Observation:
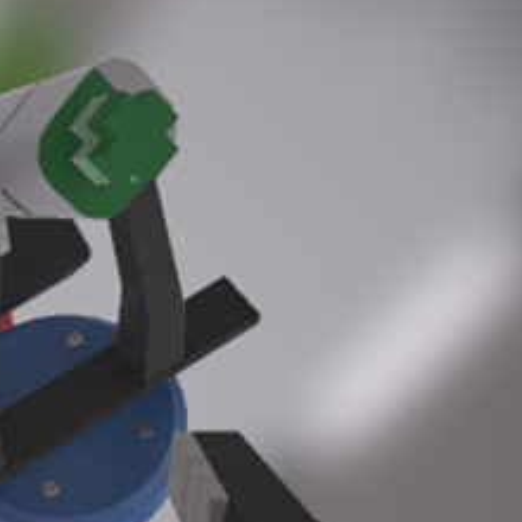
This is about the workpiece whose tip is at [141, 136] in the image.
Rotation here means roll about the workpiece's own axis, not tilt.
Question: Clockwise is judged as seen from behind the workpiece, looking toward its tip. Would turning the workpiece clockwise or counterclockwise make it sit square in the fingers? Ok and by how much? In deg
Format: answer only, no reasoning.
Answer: 22° counterclockwise
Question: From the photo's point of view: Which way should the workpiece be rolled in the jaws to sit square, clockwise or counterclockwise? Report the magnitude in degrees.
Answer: 22° clockwise
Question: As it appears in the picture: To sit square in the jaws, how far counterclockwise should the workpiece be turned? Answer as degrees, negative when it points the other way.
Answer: -22
